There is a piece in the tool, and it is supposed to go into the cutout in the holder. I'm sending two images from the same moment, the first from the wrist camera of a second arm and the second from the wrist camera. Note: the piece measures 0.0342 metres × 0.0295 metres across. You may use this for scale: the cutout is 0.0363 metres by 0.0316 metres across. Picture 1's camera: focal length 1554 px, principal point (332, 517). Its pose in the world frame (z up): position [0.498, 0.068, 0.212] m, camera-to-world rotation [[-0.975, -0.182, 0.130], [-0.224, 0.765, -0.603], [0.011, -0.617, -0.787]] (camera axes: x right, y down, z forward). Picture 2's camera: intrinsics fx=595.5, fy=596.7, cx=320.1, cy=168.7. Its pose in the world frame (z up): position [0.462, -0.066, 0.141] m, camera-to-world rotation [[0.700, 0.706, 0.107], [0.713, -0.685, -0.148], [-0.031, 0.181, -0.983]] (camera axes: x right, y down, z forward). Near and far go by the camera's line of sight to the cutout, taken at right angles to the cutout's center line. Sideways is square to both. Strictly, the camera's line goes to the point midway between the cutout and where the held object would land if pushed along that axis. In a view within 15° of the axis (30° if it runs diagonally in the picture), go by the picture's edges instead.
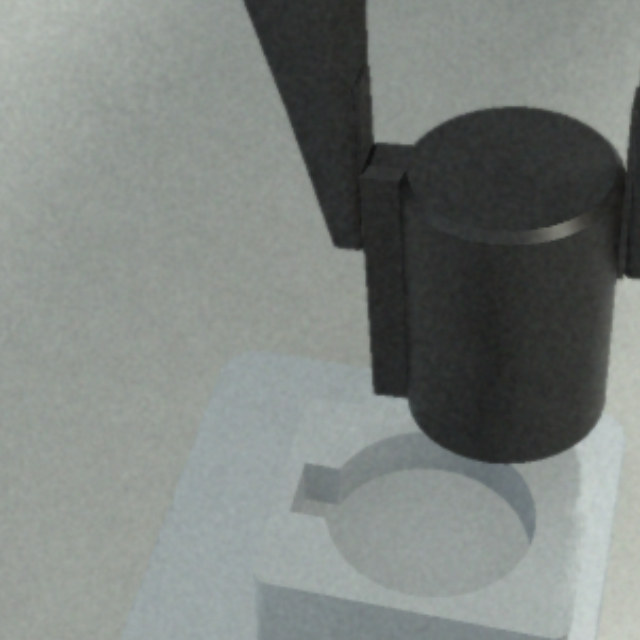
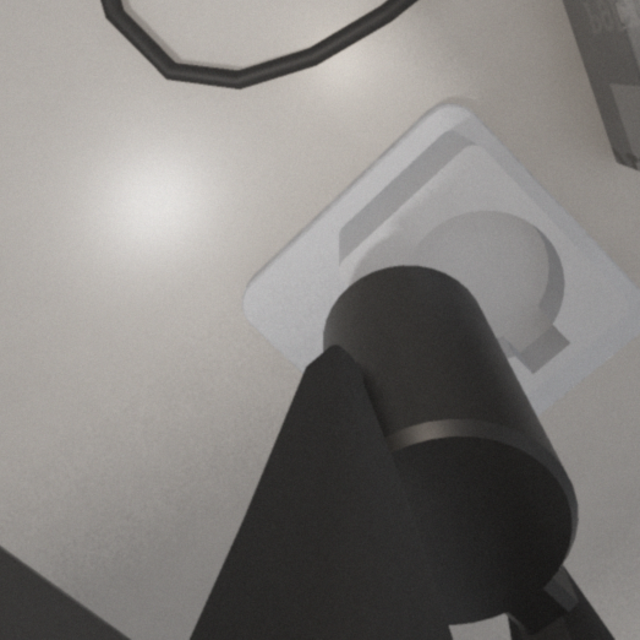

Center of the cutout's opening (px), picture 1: (430, 511)
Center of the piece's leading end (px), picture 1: (505, 398)
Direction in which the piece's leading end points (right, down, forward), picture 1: [0.07, 0.66, 0.74]
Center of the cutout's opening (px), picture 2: (483, 288)
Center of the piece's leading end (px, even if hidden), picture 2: (403, 336)
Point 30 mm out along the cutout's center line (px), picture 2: (531, 365)
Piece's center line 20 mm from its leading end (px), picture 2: (421, 409)
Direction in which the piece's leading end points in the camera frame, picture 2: [0.00, -0.27, 0.96]
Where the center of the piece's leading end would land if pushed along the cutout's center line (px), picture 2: (398, 312)
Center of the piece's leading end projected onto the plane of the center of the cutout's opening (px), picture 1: (499, 444)
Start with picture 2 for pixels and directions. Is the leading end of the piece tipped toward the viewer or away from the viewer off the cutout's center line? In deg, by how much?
5.7° toward
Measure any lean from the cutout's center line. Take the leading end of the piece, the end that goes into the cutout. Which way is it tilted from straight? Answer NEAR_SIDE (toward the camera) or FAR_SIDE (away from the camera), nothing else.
NEAR_SIDE
